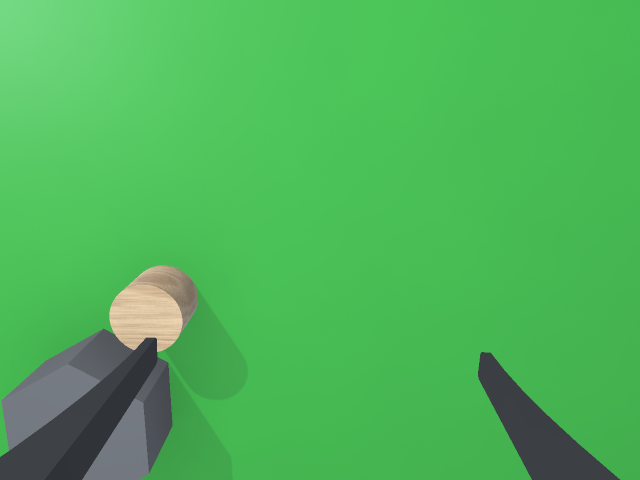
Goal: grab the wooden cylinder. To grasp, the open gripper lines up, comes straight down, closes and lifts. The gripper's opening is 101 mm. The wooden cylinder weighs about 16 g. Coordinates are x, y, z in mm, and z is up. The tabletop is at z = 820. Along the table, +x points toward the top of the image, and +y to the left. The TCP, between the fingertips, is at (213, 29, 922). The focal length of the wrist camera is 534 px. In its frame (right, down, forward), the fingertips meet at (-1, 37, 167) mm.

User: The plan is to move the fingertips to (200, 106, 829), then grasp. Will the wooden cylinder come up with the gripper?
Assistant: Yes
